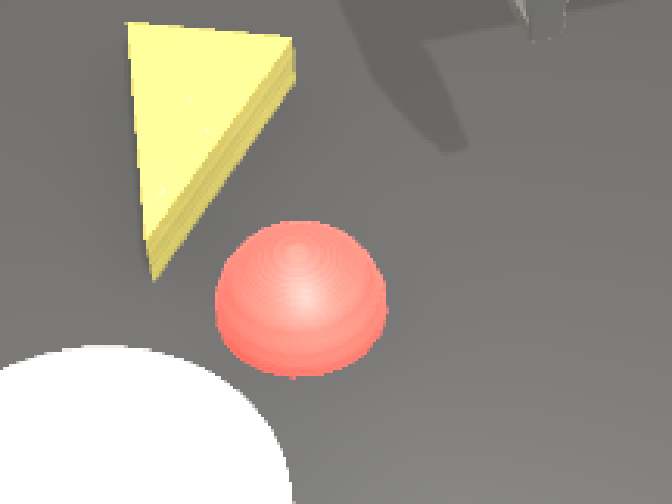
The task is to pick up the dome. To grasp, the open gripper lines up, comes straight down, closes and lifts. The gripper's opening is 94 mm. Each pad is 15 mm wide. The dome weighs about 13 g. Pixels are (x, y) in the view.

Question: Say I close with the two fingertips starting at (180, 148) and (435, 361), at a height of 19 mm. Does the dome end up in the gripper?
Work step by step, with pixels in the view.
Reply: Way in: clear.
The fingers overlap it by 3 mm from their tips.
They meet a corner or a slope.
That's too steep for friction to hold.
Answer: No.
